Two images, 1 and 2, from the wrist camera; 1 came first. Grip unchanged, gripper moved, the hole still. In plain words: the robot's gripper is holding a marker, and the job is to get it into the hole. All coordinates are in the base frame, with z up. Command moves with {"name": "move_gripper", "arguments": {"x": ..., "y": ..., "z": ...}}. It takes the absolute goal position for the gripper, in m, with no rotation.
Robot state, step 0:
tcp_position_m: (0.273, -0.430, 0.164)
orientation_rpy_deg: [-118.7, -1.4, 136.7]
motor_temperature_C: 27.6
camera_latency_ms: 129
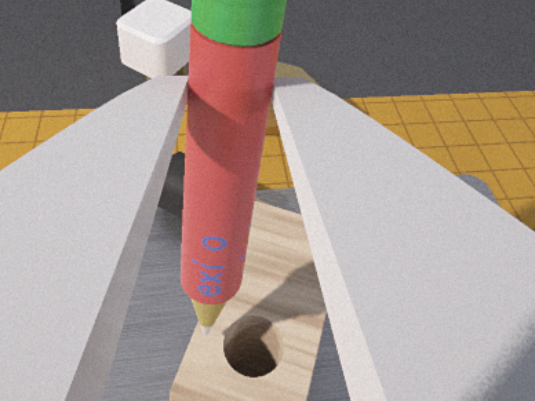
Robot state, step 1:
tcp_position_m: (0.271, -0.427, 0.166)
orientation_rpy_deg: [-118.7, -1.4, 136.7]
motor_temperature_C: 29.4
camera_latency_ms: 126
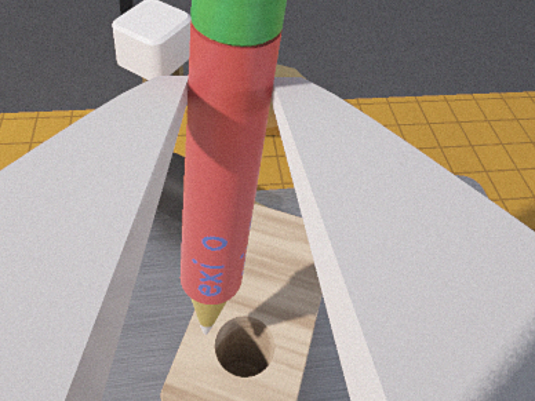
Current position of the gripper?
(0.271, -0.427, 0.166)
